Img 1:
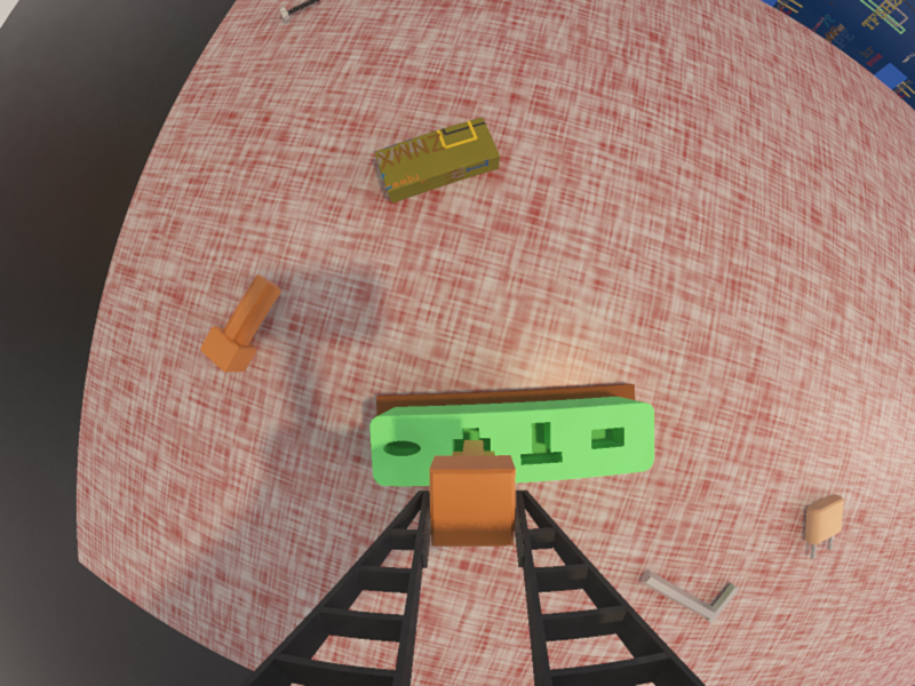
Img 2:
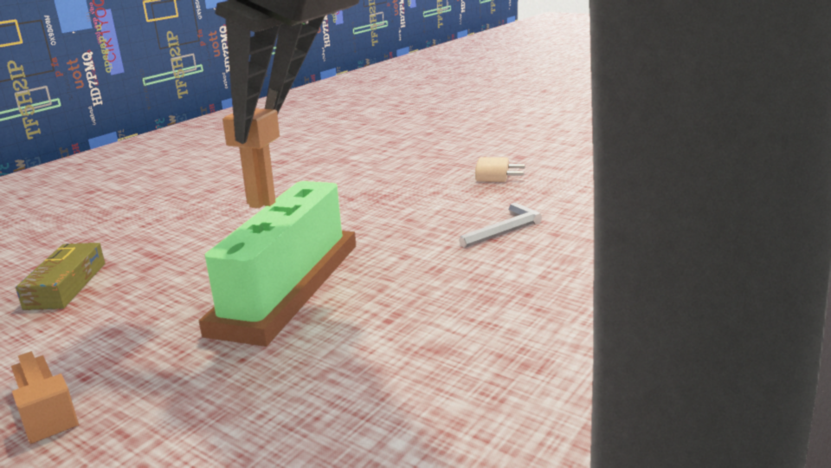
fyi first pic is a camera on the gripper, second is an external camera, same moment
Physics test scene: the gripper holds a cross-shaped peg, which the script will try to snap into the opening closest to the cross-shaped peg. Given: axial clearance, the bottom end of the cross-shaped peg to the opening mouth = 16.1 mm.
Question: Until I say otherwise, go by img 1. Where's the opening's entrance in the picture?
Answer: x=471, y=446
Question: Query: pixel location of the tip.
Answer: x=473, y=460
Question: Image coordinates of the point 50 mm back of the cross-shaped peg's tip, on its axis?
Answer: x=472, y=503
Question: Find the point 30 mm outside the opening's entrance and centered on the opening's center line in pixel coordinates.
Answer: x=470, y=462
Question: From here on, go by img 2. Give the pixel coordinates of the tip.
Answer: x=261, y=203
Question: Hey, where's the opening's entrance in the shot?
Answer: x=261, y=227
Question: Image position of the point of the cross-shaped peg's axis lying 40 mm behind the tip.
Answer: x=253, y=139
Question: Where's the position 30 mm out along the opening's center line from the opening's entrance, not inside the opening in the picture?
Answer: x=254, y=181
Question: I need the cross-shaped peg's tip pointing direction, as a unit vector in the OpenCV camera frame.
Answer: [0.03, 0.91, 0.42]
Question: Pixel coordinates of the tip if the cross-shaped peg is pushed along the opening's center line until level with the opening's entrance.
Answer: x=265, y=227
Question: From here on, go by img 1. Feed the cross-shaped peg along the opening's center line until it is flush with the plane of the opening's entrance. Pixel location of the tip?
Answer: x=473, y=451
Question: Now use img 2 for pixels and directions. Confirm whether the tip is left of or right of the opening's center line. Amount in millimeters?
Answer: right, 2.4 mm
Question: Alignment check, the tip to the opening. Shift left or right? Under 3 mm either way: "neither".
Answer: neither
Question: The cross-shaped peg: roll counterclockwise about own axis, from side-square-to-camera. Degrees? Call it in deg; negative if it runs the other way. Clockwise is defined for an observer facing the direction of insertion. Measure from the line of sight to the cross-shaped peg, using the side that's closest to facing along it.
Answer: -33
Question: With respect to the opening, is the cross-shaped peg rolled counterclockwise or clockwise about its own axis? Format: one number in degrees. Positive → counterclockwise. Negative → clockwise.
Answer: -2
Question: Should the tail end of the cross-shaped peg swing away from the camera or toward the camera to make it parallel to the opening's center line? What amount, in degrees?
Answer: away, 1°
